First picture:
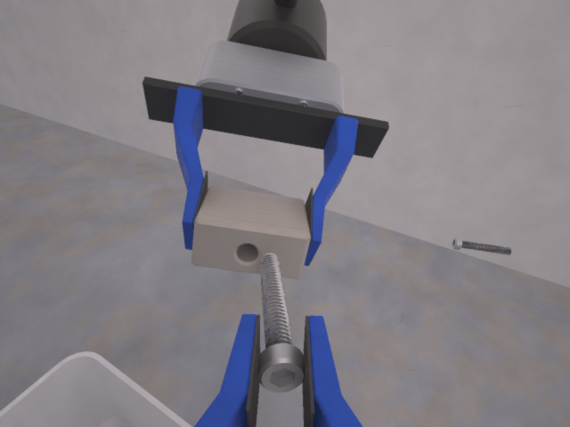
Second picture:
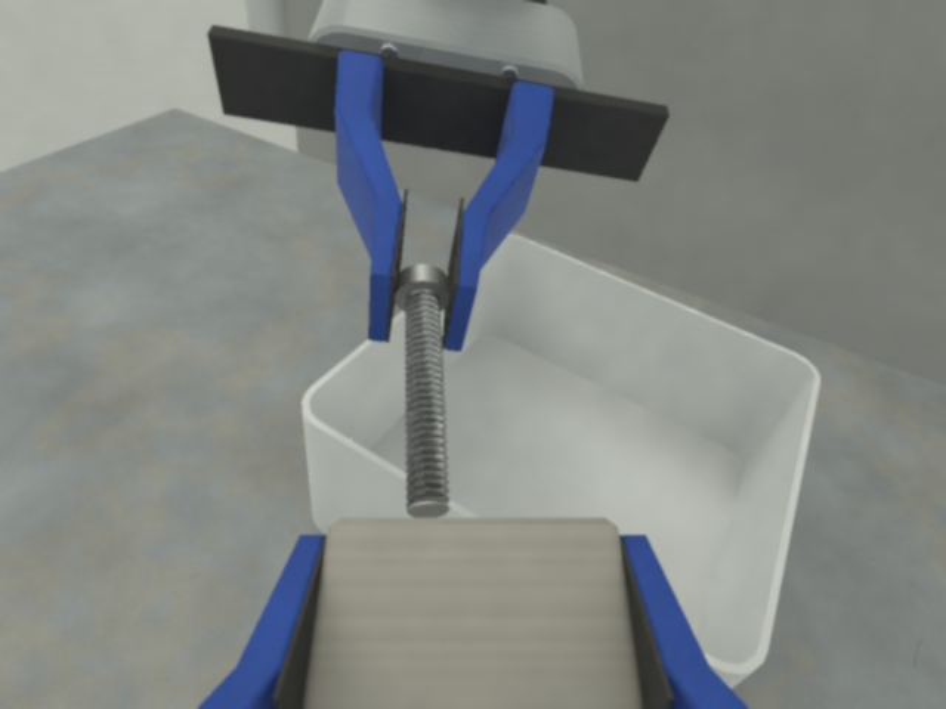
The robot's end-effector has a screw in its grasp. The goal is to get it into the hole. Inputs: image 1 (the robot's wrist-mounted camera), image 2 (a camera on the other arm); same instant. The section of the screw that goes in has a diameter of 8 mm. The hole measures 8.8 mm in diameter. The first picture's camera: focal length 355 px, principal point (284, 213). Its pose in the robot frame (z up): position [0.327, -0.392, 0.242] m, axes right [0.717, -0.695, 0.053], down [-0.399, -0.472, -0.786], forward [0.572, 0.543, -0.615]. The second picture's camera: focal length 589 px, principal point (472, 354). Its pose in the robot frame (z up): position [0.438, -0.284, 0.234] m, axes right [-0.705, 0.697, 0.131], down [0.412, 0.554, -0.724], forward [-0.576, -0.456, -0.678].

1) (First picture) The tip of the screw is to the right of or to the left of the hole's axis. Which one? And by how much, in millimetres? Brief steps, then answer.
Tip at (269, 260), hole at (247, 254)
Gap along the axis ≈ 4.4 mm
Pushed straight in, it lands at (269, 254)
Its miss has a component of 22.4 px to the right
Scale that way ≈ 2.49 px/mm
Offset = 22.4 / 2.49 = 9.0 mm
Answer: Right, 9.0 mm

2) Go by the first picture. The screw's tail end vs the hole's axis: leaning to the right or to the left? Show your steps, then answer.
Tip at (269, 260)
50 mm back along its center line: (281, 364)
If it were straight, that would be at (267, 367)
The difference has a component of 13.2 px to the right
At about 3.76 px/mm, that's 13.2 / 3.76 = 3.5 mm
Its tail end leans asin(3.5 / 50) = 4° that way, so its tip points to the left
Answer: Right
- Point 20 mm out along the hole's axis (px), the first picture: (243, 285)
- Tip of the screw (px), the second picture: (428, 512)
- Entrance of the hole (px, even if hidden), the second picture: (478, 538)
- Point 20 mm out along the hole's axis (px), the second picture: (477, 436)
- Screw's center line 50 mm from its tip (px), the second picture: (422, 294)
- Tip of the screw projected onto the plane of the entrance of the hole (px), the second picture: (427, 536)
